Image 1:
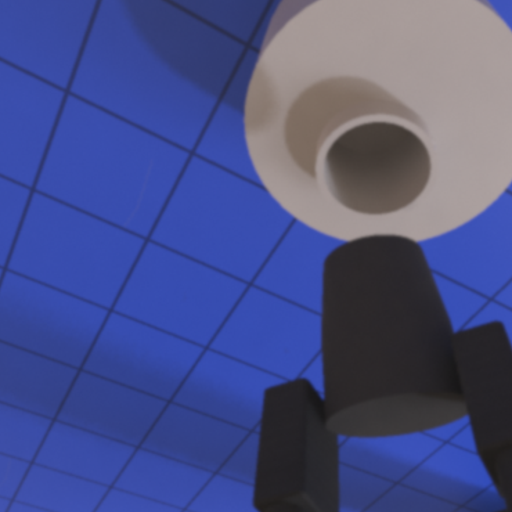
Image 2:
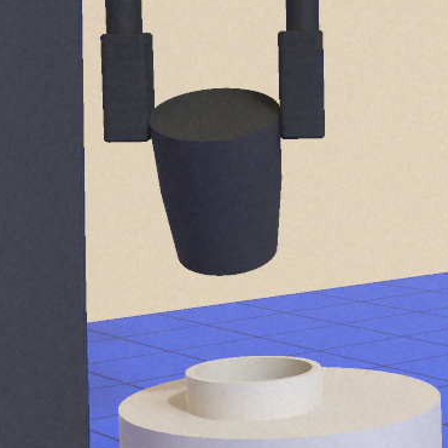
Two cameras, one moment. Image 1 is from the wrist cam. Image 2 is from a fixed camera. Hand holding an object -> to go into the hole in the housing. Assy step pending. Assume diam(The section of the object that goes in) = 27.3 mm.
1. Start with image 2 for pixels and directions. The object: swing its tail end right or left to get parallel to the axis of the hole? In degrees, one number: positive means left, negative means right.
-3
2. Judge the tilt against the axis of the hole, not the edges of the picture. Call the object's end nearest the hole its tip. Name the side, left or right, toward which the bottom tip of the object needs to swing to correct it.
left
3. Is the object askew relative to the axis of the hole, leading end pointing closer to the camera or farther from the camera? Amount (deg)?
farther, 21 degrees
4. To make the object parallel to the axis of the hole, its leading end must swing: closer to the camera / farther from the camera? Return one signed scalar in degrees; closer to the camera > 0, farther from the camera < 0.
21
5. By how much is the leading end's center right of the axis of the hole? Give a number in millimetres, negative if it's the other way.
-5
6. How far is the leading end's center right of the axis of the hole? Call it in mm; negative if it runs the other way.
-5
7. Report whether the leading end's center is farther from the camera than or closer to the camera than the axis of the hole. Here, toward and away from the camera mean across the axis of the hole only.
closer
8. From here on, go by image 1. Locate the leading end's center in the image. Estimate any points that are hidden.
(373, 261)
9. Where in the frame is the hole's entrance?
(376, 170)
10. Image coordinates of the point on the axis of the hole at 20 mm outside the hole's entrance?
(381, 214)
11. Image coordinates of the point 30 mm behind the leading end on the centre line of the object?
(396, 394)
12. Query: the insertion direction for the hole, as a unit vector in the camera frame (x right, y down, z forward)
[0.02, -0.57, 0.82]
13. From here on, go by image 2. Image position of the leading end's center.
(227, 251)
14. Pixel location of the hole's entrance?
(253, 368)
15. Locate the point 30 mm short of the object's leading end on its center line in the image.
(216, 132)
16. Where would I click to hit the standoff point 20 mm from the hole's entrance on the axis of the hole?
(250, 284)
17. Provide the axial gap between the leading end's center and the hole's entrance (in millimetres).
29 mm
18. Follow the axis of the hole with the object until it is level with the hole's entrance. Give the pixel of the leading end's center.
(232, 374)
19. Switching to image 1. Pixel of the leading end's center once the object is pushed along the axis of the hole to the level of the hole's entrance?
(368, 193)
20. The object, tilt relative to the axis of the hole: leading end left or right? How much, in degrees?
left, 5 degrees
